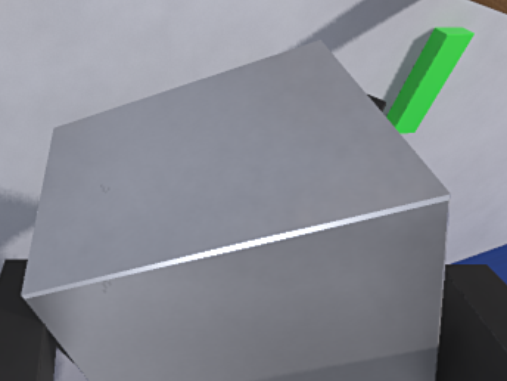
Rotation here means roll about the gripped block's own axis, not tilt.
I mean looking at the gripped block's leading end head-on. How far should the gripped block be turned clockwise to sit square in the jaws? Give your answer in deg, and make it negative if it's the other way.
-22

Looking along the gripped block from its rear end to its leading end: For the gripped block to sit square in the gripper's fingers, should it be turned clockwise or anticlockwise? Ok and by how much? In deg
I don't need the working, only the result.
Clockwise, 22°

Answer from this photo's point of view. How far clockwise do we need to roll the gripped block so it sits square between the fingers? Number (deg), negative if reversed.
22

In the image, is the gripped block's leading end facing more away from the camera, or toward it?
Away
